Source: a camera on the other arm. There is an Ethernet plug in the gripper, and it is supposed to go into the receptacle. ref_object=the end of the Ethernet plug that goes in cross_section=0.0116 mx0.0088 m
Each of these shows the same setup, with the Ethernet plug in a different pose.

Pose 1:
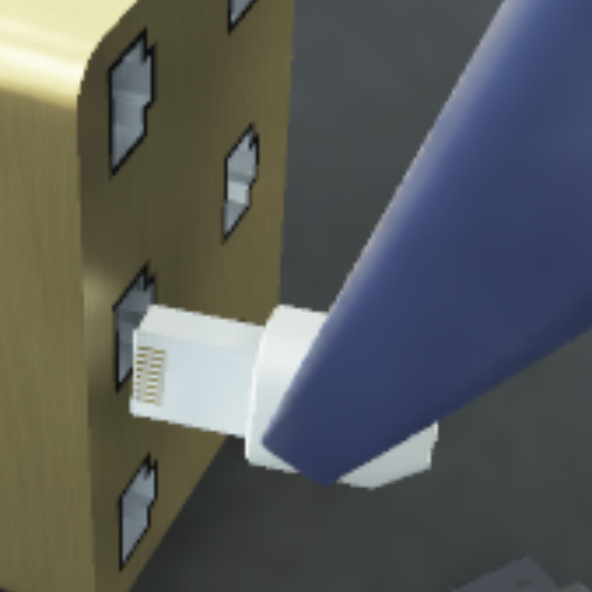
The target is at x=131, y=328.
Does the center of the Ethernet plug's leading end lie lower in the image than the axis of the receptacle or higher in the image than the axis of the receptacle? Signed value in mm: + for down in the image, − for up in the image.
3.2
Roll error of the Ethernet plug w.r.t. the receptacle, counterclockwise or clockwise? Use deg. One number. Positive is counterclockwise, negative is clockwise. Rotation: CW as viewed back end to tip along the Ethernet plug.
-13
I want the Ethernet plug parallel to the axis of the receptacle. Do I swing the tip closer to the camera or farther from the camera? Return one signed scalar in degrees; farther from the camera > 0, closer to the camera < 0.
8
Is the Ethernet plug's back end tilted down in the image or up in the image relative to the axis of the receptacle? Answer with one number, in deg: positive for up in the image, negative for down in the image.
6
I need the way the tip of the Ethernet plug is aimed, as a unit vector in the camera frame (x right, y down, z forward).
[-0.98, -0.20, 0.10]

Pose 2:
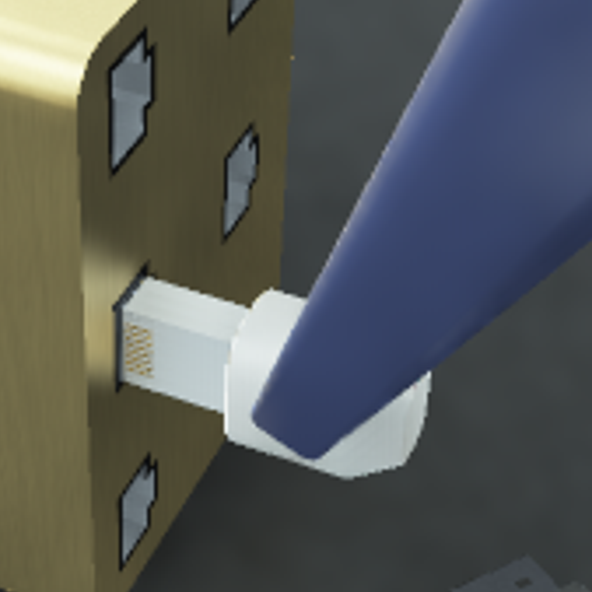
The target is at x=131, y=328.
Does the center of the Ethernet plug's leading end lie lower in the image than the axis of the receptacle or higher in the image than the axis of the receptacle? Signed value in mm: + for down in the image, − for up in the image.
0.0
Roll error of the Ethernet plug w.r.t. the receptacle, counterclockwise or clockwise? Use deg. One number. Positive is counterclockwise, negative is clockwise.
0
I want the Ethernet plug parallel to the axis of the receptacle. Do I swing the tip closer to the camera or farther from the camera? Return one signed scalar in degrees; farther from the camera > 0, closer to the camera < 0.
0
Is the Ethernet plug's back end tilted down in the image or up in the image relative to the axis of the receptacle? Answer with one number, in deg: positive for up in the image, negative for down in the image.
0
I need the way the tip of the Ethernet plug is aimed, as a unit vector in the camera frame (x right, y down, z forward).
[-0.93, -0.30, 0.23]

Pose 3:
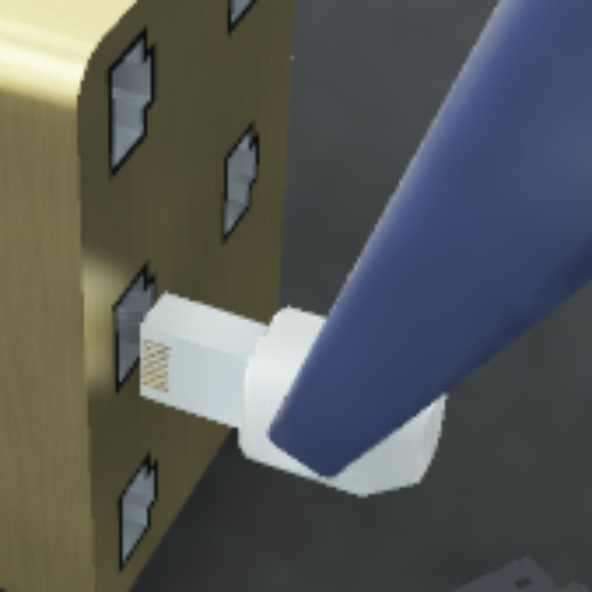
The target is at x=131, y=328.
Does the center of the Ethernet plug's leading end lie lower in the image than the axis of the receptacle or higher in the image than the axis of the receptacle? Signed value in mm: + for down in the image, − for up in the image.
1.1
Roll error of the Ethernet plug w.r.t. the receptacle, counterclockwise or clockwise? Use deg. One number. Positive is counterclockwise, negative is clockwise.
0
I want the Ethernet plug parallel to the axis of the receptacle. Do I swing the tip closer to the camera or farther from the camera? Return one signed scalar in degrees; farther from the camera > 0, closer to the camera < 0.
0
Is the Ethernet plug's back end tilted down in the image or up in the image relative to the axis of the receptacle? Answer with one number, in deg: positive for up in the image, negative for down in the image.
-1
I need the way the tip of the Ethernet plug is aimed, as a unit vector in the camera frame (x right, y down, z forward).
[-0.92, -0.31, 0.22]

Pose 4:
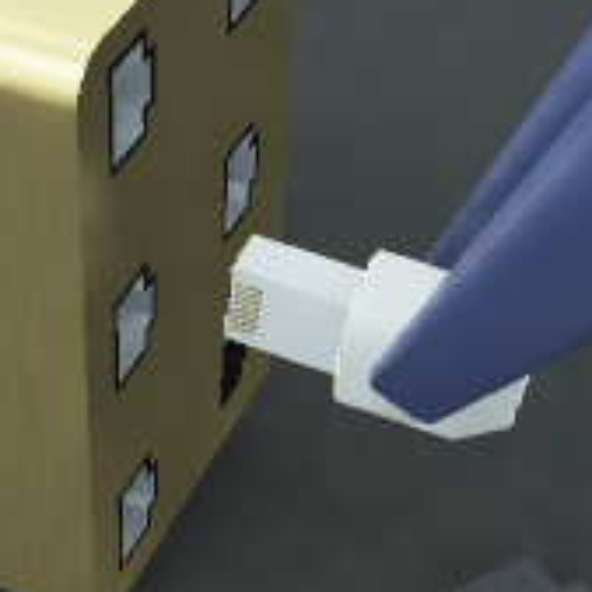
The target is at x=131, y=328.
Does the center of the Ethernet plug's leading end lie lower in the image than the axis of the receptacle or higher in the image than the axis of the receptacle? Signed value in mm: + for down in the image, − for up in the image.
-8.7
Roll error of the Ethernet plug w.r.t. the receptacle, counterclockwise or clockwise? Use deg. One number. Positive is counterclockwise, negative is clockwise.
2
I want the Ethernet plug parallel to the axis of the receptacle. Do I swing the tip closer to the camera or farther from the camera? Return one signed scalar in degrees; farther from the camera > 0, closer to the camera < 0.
6
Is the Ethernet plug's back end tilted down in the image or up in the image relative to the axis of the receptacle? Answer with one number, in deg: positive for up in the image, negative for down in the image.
-1
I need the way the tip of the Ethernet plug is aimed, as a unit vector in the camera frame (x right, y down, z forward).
[-0.94, -0.32, 0.12]

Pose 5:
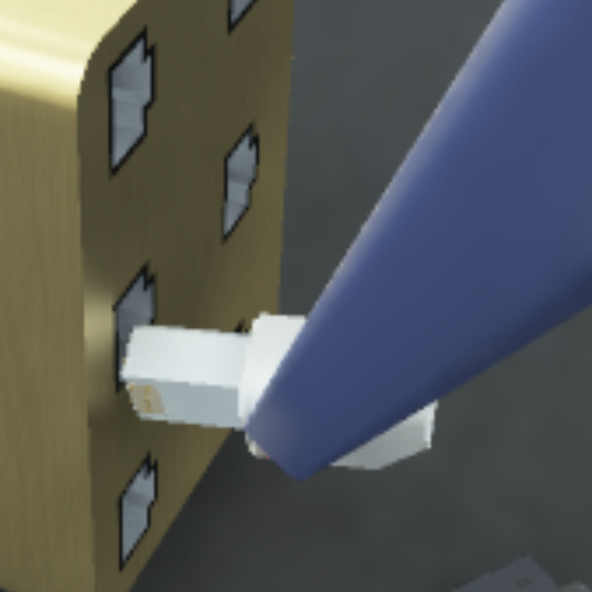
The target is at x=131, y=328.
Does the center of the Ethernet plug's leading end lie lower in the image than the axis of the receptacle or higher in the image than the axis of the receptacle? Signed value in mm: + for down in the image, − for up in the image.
5.1
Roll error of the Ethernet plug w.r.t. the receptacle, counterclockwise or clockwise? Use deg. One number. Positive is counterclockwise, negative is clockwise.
22
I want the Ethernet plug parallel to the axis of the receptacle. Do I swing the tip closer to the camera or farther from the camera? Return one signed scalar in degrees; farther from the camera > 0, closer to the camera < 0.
5
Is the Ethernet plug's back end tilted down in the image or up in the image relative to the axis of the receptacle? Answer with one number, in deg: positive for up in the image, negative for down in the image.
12
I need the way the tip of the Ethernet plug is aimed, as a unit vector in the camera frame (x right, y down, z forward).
[-0.98, -0.10, 0.15]

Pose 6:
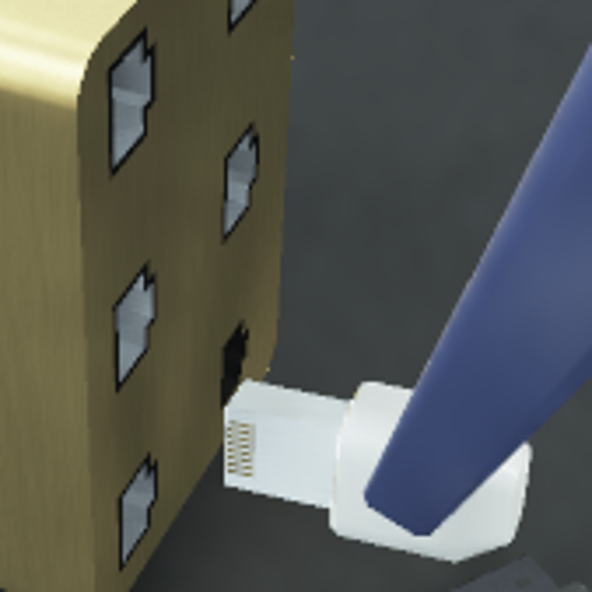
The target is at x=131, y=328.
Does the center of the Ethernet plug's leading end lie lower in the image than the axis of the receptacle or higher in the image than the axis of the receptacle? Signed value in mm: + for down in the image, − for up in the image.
8.3
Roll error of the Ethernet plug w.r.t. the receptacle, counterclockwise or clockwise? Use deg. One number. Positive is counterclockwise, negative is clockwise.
-11
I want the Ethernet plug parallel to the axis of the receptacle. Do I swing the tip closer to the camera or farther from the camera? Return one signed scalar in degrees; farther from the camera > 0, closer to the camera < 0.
0
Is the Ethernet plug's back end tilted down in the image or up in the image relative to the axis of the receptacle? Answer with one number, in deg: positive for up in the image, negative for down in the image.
5
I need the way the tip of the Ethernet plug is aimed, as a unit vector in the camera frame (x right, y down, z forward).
[-0.95, -0.21, 0.22]

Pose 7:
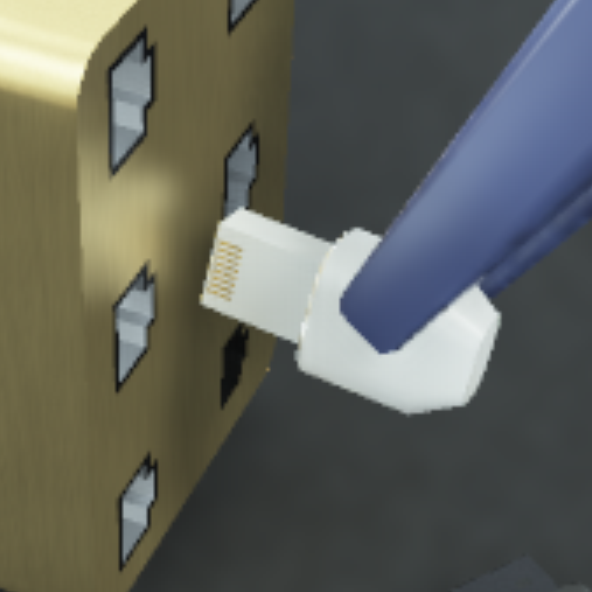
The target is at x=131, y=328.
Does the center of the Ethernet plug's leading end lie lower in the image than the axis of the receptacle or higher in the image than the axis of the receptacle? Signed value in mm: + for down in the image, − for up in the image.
-11.9
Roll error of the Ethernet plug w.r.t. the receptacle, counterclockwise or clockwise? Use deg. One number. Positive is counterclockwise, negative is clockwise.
-16
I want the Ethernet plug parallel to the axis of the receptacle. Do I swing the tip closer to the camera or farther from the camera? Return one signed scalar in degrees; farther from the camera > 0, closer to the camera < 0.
0
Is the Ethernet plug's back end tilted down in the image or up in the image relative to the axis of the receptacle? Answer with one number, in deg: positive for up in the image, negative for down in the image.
-5
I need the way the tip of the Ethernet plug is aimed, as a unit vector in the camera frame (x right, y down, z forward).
[-0.90, -0.38, 0.22]

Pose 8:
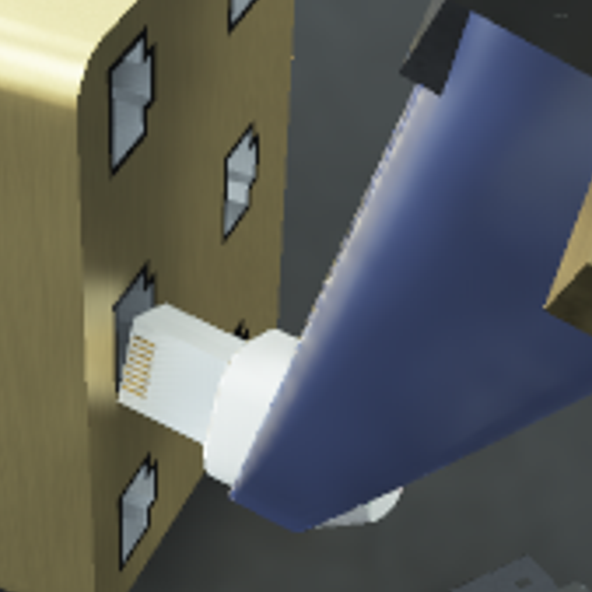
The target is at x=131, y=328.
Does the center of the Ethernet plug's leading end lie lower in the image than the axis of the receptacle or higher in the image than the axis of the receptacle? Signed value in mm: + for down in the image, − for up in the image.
2.4
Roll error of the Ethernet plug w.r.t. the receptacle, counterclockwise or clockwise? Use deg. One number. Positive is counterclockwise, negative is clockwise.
-18
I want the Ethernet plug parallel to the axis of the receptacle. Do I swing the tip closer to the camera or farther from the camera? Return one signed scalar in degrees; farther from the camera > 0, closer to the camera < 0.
-8
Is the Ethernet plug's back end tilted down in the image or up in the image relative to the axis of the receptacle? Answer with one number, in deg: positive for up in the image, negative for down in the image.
-7
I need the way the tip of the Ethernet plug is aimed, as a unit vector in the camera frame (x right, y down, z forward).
[-0.84, -0.41, 0.35]
